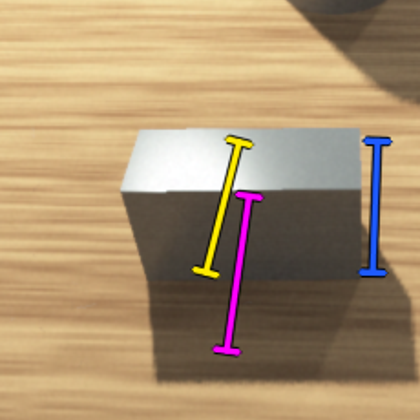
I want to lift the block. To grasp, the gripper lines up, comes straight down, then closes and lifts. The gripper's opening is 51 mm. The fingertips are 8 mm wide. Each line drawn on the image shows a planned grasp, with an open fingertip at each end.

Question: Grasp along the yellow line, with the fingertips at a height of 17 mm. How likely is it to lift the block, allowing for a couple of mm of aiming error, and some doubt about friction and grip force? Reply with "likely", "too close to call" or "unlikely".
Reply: likely
